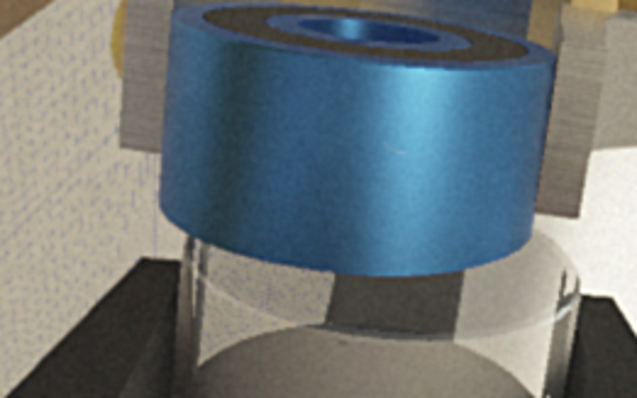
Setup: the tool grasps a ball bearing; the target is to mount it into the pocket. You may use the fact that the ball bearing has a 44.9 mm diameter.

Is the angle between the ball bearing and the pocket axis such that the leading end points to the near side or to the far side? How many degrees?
near side, 1°
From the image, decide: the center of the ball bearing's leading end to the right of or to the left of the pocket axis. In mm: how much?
left, 5.2 mm
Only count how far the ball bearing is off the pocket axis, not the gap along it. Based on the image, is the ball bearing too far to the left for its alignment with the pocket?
Yes
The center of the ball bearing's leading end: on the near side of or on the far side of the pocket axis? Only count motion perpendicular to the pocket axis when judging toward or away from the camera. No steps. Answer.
near side
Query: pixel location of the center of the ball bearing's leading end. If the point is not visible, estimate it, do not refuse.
(351, 204)
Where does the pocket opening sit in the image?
(388, 248)
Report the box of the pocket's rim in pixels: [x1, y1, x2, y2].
[200, 188, 565, 333]
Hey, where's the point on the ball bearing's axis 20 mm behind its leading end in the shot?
(368, 42)
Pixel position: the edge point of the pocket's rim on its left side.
(204, 229)
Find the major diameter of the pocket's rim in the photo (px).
367 px
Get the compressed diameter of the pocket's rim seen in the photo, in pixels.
141 px
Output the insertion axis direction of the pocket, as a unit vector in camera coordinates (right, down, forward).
[-0.14, 0.97, 0.19]
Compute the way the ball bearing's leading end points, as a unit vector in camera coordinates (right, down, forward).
[-0.13, 0.98, 0.17]
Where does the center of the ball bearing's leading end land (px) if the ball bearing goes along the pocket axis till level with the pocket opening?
(345, 250)
